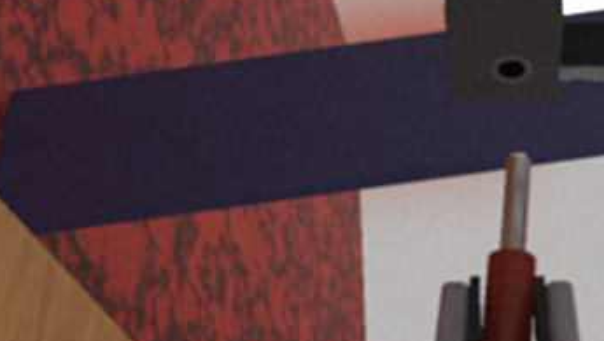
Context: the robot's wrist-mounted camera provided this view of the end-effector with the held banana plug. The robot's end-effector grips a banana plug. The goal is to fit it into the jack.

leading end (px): [519, 158]
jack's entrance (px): [511, 69]
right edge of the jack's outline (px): [525, 69]
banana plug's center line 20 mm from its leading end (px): [511, 271]
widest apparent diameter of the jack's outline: 29 px
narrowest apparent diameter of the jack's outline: 19 px
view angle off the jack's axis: 50°
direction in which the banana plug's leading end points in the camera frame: [0.06, -0.89, 0.45]
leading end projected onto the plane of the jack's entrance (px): [518, 77]
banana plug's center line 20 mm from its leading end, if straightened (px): [520, 270]
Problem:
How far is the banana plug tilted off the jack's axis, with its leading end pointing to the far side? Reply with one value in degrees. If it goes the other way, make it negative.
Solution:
-1
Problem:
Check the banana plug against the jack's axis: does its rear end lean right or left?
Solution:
left
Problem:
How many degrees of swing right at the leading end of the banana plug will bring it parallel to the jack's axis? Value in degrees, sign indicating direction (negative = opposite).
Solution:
-4
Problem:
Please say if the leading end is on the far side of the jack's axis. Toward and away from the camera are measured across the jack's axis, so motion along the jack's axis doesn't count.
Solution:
yes
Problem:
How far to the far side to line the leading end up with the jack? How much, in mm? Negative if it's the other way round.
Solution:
-2.1
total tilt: 4°
